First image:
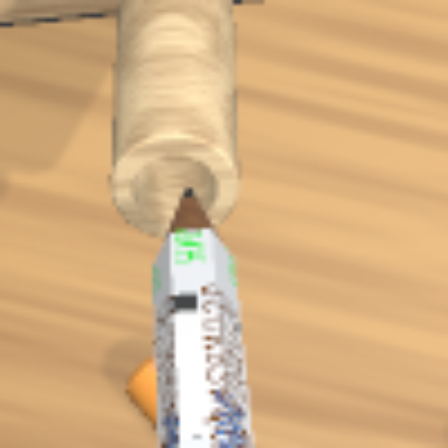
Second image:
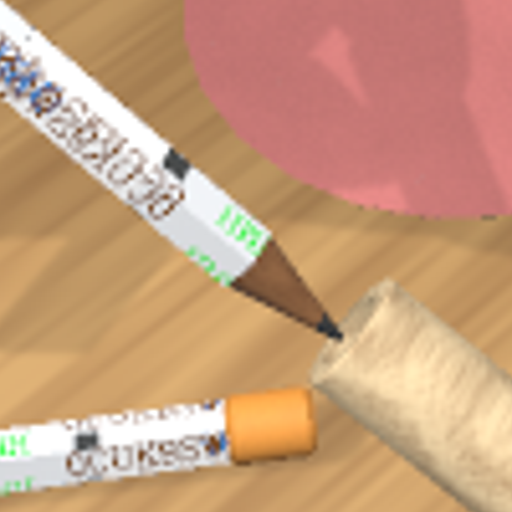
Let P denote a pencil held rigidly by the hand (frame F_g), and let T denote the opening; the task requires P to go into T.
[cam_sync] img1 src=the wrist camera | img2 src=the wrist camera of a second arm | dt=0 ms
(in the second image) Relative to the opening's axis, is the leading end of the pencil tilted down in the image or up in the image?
Down
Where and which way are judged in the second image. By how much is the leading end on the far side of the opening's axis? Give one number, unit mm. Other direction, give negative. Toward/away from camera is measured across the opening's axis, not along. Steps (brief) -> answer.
The second image: leading end at (340, 339), opening at (349, 329)
The first image: leading end at (188, 190), opening at (174, 190)
Let g be the gap along the axis, d the offset away from the second image's camera, and s the offset downward in the second image
s ≈ 1.4 mm
In the second image it looks 0.1 mm out along the axis: 0.98 g + 0.19 d = 0.1
In the first image it looks 0.1 mm out along the axis: 0.62 g + 0.72 d + 0.3 s = 0.1
Solving: g = 0.2 mm, d = -0.6 mm
=> -0.6
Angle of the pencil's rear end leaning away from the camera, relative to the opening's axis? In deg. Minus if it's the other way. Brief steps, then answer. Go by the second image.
If it were straight, the pencil would be seen about 79° from end-on
It's seen about 70° from end-on
Its rear end leans 79 - 70 = 9° closer to the camera, so its leading end points farther from the camera
=> -9
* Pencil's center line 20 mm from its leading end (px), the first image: (194, 285)
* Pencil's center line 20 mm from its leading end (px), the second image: (215, 231)
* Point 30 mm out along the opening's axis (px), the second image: (149, 169)
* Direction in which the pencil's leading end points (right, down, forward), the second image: [0.72, 0.66, 0.23]
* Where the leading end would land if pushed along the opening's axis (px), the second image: (342, 340)
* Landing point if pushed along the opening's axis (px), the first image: (188, 189)
